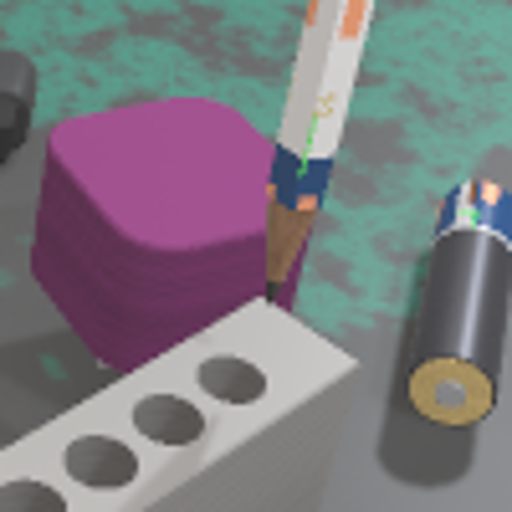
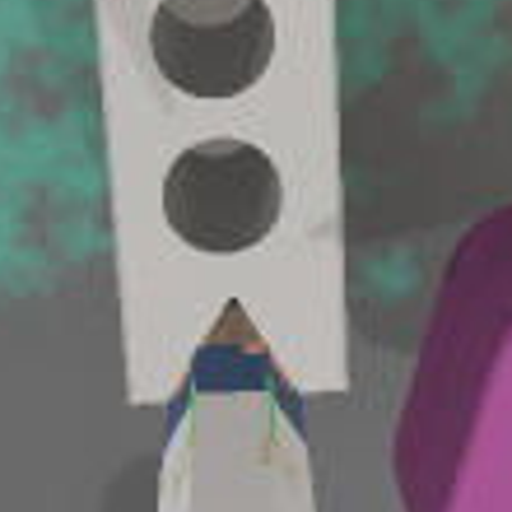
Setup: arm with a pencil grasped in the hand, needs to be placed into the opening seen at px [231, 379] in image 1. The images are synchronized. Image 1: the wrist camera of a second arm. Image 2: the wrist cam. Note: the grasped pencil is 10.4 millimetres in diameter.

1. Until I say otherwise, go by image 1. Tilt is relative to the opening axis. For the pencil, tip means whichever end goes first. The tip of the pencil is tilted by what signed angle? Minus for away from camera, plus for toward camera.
-3°
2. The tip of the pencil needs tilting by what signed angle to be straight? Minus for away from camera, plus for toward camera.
+3°
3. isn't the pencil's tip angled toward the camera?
no
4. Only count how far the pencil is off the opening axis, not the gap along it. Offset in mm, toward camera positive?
-6 mm
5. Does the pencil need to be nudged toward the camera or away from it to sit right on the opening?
Toward it
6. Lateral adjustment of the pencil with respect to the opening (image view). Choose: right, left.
Left
